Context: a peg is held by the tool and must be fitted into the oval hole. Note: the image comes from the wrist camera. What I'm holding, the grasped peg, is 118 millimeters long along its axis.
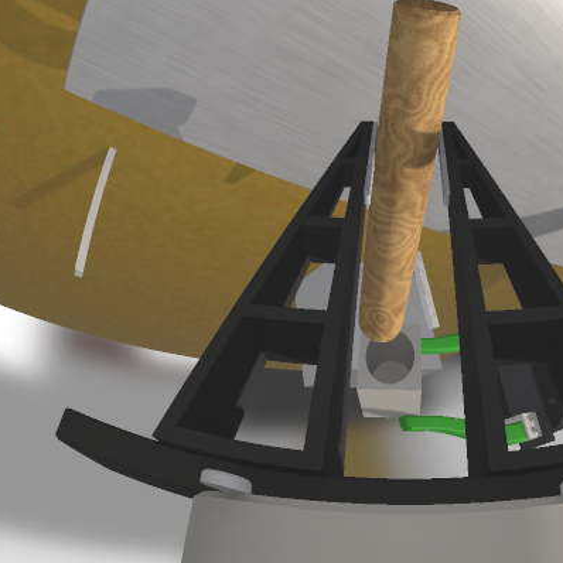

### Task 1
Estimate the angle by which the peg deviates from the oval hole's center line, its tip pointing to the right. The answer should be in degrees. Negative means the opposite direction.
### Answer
-8
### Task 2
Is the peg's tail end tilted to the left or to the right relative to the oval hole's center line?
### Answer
right
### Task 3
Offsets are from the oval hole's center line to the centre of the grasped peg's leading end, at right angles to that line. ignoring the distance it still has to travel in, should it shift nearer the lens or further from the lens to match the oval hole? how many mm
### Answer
nearer the lens, 6 mm
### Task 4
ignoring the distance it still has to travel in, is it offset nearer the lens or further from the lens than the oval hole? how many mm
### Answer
further from the lens, 6 mm
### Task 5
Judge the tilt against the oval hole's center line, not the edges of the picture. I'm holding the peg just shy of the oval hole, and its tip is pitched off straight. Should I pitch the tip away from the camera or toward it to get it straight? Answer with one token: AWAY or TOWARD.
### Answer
AWAY
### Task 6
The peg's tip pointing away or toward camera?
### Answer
toward
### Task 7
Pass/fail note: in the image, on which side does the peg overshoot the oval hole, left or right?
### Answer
Left
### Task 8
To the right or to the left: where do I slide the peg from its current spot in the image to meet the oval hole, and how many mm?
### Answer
To the right, 3 mm
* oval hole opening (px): [390, 355]
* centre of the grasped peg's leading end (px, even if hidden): [380, 319]
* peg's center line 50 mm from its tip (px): [395, 220]
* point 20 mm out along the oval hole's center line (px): [388, 331]
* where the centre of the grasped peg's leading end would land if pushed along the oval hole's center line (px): [382, 344]
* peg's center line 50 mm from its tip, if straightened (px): [374, 231]
